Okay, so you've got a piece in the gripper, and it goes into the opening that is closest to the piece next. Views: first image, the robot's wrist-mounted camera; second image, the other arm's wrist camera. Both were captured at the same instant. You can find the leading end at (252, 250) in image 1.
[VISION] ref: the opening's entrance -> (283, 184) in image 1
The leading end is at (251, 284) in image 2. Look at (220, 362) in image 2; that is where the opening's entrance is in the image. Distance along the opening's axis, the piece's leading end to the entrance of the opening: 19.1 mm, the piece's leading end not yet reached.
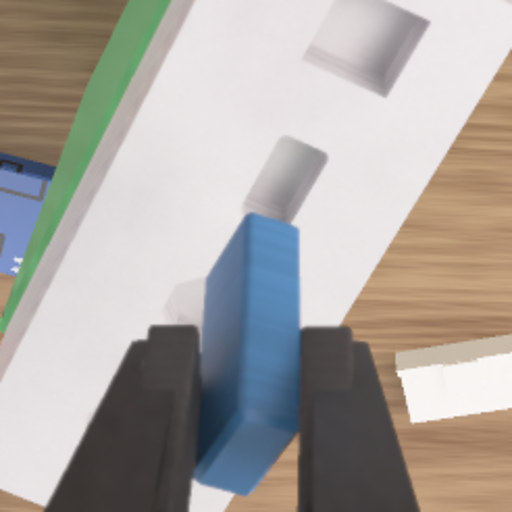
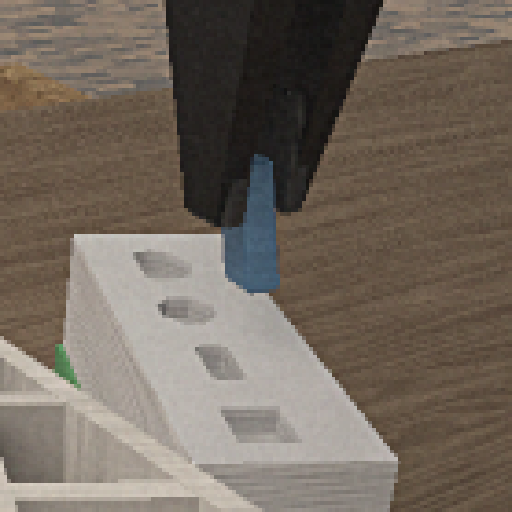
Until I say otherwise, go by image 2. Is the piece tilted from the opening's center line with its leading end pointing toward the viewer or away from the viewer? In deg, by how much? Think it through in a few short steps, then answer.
If it were straight, the piece would be seen about 66° from end-on
It's seen about 74° from end-on
Its rear end leans 74 - 66 = 8° away from the viewer, so its leading end points toward the viewer
Final answer: toward, 8°
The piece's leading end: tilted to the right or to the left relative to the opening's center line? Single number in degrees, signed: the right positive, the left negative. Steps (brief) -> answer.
Leading end at (251, 284)
10 mm back along its center line: (248, 238)
If it were straight, that would be at (257, 241)
The difference has a component of 9.3 px to the left
At about 4.98 px/mm, that's 9.3 / 4.98 = 1.9 mm
Its rear end leans asin(1.9 / 10) = 11° that way, so its leading end points to the right
Final answer: 11
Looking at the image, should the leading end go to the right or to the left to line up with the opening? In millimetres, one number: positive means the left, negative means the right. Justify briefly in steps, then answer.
Leading end at (251, 284), opening at (220, 362)
Gap along the axis ≈ 19.1 mm
Pushed straight in, it lands at (240, 364)
Its miss has a component of 20.3 px to the right
Scale that way ≈ 4.81 px/mm
Offset = 20.3 / 4.81 = 4.2 mm
Final answer: 4.2
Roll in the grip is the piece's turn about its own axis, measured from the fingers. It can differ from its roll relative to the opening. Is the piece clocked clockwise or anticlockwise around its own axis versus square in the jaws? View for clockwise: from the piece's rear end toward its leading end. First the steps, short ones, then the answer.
Across its leading end, its midline runs from (238, 286) to (264, 283)
Square in the fingers, that would run from (242, 287) to (261, 281)
So it's rolled about 26° clockwise
Final answer: clockwise
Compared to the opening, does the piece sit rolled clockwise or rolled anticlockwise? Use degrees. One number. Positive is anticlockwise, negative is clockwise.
2
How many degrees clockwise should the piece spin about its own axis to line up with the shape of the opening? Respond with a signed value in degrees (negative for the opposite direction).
2
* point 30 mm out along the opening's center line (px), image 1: (276, 327)
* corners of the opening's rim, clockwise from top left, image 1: (282, 132), (331, 154), (285, 234), (236, 213)
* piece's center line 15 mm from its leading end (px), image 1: (248, 354)
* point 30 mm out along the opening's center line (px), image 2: (237, 235)
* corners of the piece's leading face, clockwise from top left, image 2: (228, 279), (253, 276), (276, 290), (250, 294)
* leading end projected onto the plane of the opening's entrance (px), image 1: (259, 167)
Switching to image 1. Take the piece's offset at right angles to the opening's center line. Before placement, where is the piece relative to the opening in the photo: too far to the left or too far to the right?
It's too far to the left.
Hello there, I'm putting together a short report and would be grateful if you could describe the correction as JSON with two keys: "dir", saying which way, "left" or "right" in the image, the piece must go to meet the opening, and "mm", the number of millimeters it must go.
{"dir": "right", "mm": 3.5}
